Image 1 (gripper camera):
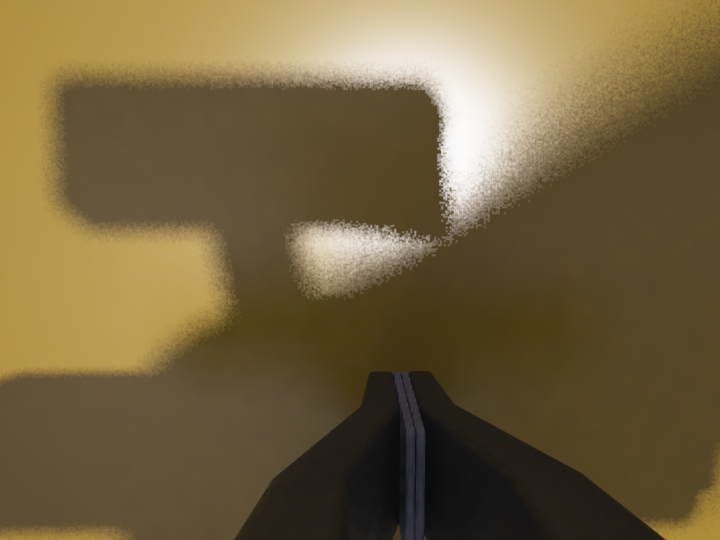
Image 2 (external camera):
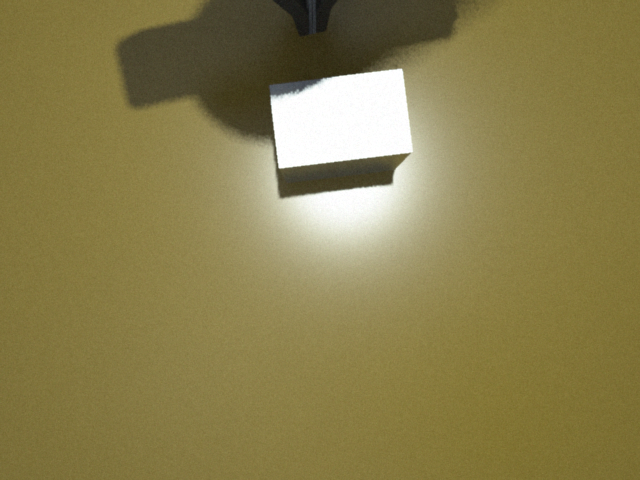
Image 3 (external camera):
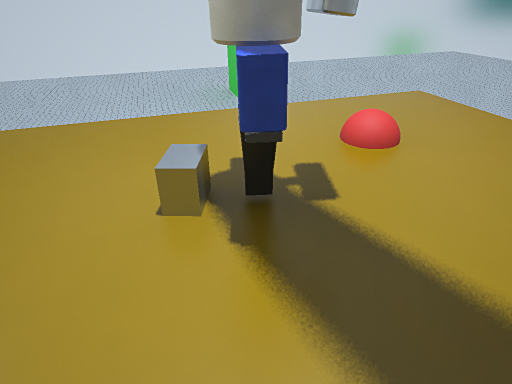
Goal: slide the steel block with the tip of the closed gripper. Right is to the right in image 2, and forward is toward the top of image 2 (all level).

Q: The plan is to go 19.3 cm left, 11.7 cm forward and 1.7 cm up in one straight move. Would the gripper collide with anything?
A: Yes.
